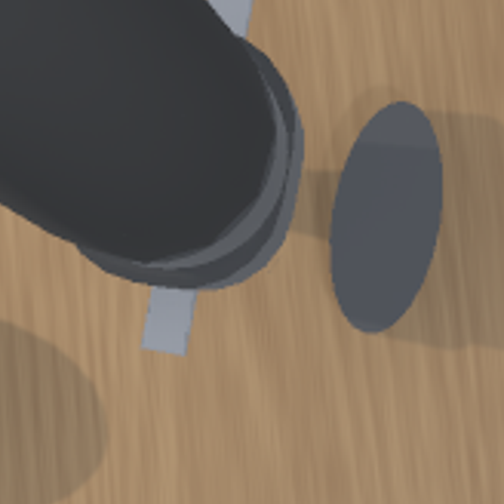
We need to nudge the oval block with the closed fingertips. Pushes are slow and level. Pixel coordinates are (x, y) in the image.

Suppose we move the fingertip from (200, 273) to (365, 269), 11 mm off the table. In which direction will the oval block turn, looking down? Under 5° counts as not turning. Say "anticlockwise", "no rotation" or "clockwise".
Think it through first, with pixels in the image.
In the image, it goes mostly right.
The center of mass is at (386, 218).
The push's line passes below the center of mass.
Pushing right, below the center of mass, turns it counterclockwise.
Answer: anticlockwise
